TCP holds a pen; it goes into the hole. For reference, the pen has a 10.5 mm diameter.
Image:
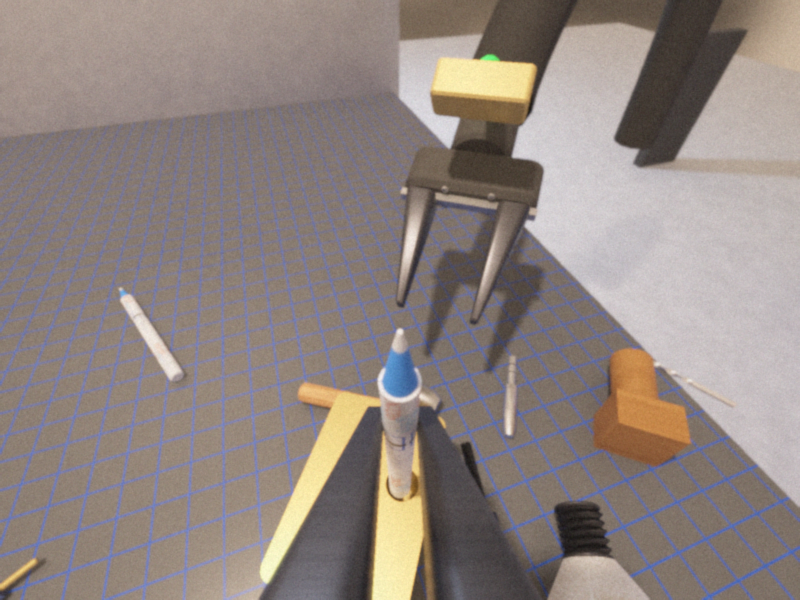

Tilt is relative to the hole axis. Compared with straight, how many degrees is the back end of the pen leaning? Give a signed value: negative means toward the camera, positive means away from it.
-5°
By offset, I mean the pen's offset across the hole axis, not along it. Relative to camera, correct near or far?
Far
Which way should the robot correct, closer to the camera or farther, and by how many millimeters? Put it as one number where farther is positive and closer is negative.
+2.1 mm
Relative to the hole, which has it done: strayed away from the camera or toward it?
toward
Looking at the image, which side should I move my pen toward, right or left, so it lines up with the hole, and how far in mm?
Right, 1.1 mm
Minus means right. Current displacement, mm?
1.1 mm
